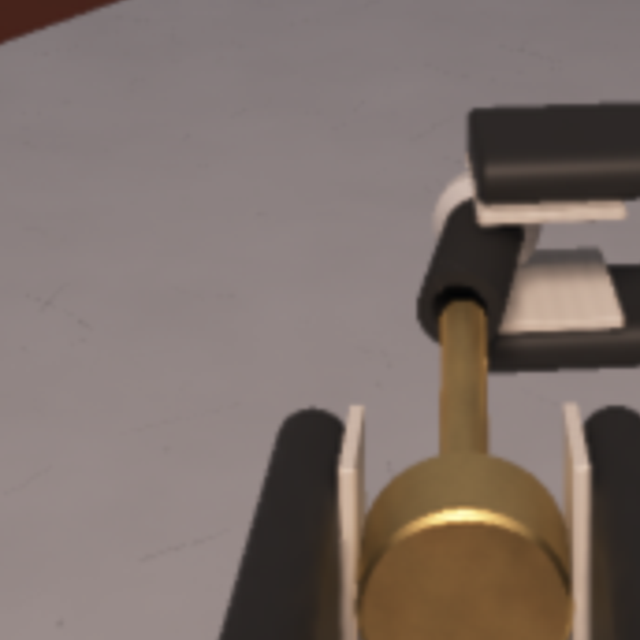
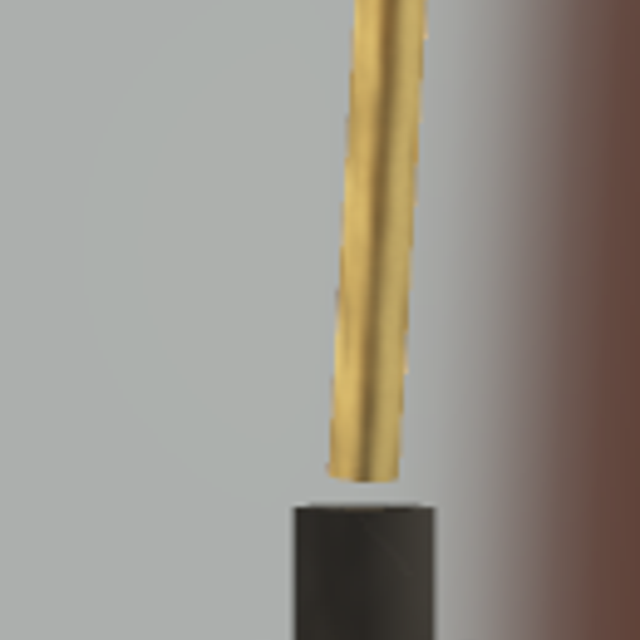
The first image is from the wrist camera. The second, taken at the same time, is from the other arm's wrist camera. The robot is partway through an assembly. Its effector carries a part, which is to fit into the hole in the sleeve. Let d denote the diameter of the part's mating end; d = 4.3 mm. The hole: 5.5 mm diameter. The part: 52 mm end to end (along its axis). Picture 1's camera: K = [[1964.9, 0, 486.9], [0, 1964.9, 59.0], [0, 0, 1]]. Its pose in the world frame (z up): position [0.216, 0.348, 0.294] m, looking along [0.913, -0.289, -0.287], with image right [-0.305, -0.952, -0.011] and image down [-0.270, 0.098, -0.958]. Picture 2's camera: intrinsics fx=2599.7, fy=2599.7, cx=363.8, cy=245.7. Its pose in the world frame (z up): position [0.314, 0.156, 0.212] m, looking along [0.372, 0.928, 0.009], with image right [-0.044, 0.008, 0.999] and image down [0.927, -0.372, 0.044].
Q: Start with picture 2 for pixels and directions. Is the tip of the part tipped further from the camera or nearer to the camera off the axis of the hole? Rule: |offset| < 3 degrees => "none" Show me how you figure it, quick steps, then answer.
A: If it were straight, the part would be seen about 88° from end-on
It's seen about 80° from end-on
Its back end leans 88 - 80 = 8° nearer to the camera, so its tip points further from the camera
So: further
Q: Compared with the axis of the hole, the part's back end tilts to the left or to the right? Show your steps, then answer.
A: Tip at [363, 475]
20 mm back along its center line: [382, 147]
If it were straight, that would be at [363, 147]
The difference has a component of 18.8 px to the right
At about 16.49 px/mm, that's 18.8 / 16.49 = 1.1 mm
Its back end leans asin(1.1 / 20) = 3° that way, so its tip points to the left
So: right
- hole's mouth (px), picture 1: [459, 311]
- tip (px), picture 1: [463, 320]
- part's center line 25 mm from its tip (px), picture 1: [464, 437]
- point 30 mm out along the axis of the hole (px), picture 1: [409, 469]
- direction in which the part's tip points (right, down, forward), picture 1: [-0.01, -0.27, 0.96]
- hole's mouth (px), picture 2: [364, 507]
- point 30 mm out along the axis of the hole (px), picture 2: [364, 18]
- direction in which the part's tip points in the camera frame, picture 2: [-0.06, 0.99, 0.09]
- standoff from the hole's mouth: 1.9 mm
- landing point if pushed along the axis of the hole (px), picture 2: [363, 508]
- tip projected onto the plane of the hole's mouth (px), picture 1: [466, 312]
